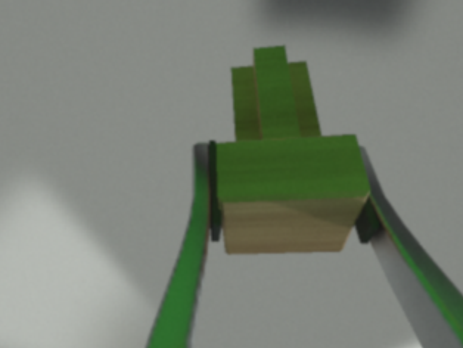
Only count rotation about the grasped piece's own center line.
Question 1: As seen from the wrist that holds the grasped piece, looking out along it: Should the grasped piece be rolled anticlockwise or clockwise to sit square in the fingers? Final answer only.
clockwise
